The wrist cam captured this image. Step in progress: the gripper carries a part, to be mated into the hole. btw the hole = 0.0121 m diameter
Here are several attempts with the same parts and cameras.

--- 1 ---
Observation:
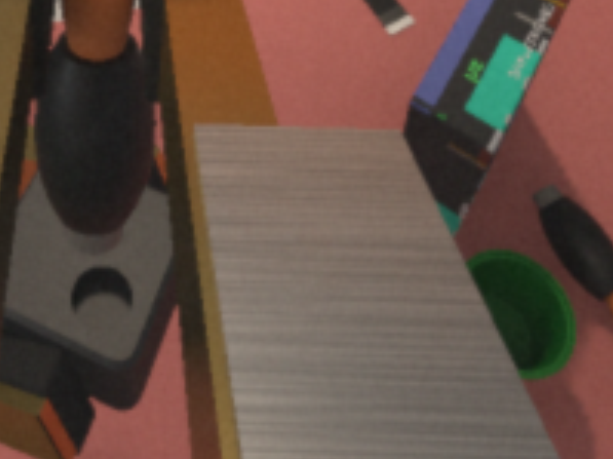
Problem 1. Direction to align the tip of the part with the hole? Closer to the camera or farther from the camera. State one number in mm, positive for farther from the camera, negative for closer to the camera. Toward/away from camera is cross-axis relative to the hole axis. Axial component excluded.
4.1

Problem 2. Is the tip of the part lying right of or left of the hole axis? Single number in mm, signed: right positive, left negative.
-0.5

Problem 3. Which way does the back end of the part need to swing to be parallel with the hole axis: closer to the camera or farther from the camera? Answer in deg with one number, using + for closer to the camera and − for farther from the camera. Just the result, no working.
14

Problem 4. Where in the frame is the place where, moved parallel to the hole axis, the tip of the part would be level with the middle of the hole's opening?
[101, 320]

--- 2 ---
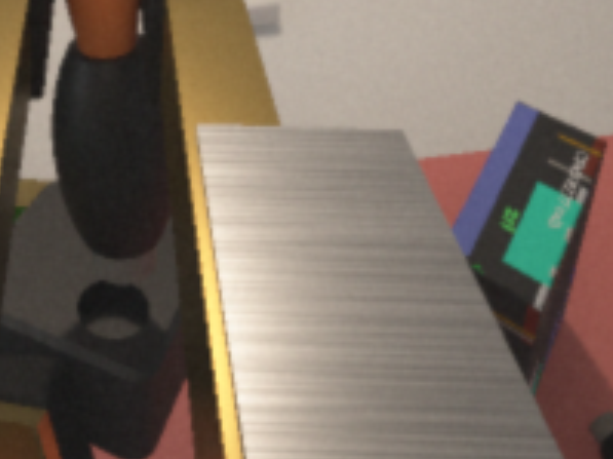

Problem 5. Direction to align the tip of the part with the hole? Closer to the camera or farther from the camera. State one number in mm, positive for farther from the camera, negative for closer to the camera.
0.2

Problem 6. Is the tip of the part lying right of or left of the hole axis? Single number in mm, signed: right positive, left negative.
1.7

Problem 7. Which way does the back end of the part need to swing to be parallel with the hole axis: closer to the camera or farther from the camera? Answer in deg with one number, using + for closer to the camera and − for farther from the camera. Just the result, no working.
4

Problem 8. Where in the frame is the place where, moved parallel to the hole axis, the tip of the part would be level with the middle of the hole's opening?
[123, 309]

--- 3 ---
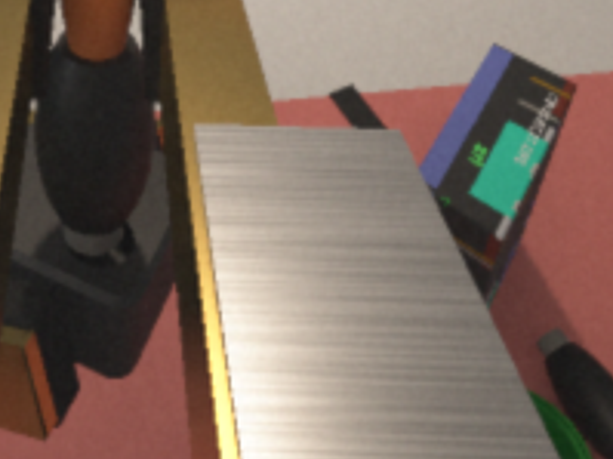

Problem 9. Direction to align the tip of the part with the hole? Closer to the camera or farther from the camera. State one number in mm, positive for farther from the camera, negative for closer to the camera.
-0.9

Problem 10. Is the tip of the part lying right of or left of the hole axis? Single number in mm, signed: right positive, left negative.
-1.3

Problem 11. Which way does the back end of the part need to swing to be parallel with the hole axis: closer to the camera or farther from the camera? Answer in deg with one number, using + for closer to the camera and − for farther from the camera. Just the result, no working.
0

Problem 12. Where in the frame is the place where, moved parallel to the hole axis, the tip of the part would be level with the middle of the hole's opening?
[92, 232]

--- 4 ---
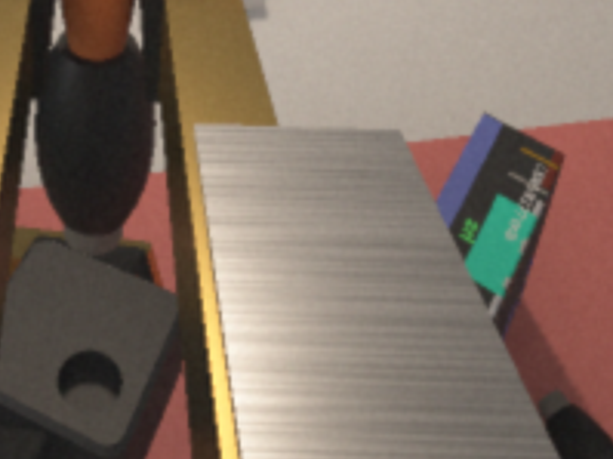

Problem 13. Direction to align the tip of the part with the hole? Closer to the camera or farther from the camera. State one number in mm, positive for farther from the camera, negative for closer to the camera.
0.0

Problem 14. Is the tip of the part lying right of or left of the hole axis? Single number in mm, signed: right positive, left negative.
0.0

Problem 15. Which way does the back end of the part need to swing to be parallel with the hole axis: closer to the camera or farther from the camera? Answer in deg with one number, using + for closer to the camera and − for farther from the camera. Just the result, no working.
0

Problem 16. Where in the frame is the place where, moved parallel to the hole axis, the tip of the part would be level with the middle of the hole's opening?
[89, 380]

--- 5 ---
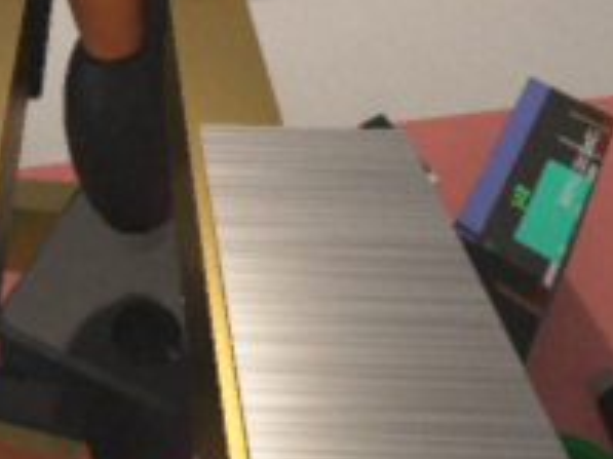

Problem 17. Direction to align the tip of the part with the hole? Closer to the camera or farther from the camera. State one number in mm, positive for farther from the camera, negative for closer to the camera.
-8.6

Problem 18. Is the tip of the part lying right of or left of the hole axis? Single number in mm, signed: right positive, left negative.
-1.8

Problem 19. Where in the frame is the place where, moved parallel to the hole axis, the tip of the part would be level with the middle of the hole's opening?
[138, 288]

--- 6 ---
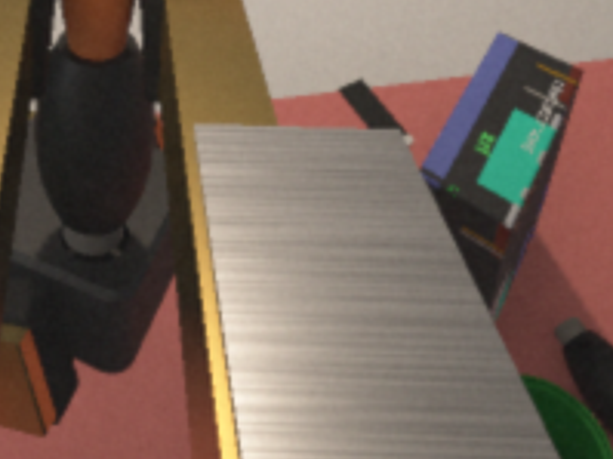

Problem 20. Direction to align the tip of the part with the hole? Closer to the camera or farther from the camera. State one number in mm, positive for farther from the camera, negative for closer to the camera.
-0.4

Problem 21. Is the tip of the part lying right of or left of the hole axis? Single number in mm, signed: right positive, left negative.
-0.3

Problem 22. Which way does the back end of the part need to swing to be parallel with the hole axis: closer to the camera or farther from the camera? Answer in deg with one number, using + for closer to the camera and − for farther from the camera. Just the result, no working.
0

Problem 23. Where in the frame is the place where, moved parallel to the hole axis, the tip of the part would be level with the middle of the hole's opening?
[92, 231]

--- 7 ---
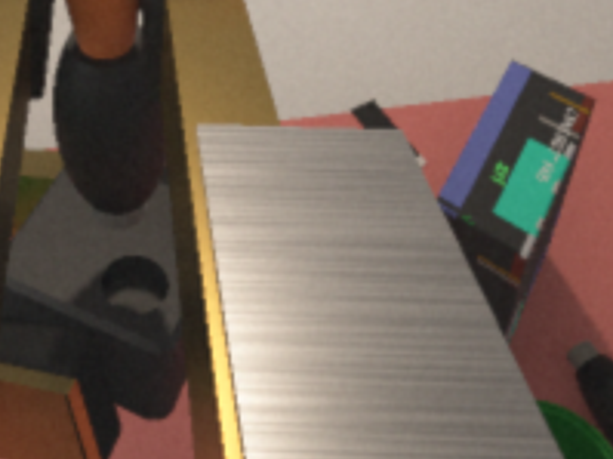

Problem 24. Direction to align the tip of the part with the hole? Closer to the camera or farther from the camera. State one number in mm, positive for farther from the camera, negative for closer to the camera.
-4.3

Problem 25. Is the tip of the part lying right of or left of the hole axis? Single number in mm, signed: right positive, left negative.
-3.4

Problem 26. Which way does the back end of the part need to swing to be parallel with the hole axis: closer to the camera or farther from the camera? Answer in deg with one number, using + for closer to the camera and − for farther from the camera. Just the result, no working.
-7

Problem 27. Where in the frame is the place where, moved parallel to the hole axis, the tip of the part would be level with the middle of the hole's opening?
[117, 261]

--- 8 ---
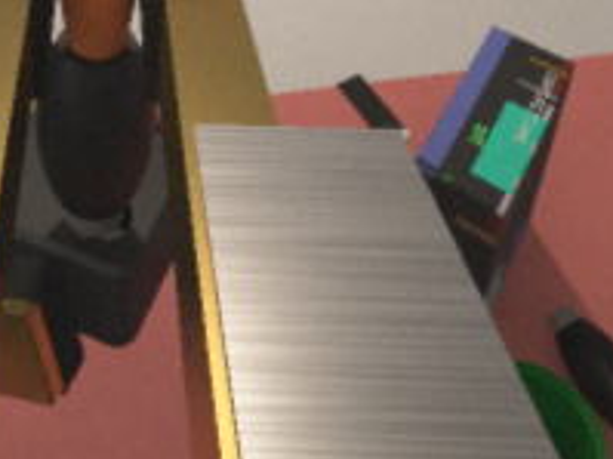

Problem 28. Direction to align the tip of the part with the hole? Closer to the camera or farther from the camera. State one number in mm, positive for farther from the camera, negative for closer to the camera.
1.2

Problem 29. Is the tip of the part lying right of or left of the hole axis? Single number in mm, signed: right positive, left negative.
-1.2

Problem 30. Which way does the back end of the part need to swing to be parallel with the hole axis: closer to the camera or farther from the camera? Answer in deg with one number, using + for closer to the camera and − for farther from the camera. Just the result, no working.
-5

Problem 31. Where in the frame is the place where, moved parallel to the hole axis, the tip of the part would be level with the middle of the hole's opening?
[93, 218]
